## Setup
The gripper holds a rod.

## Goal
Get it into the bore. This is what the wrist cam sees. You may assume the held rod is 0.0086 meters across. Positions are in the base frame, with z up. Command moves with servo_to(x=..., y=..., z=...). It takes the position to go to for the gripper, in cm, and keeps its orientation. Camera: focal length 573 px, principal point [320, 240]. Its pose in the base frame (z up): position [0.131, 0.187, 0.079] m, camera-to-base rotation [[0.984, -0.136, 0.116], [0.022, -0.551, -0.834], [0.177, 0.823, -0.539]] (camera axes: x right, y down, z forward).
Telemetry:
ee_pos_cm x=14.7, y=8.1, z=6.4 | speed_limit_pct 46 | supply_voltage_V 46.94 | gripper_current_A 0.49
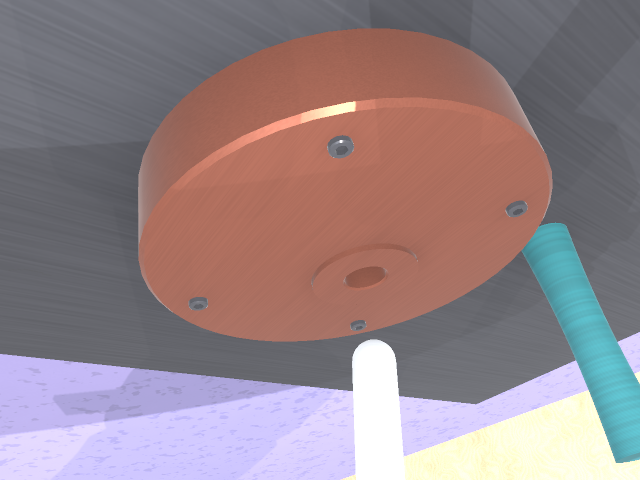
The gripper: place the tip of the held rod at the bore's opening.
servo_to(x=15.0, y=7.7, z=4.8)
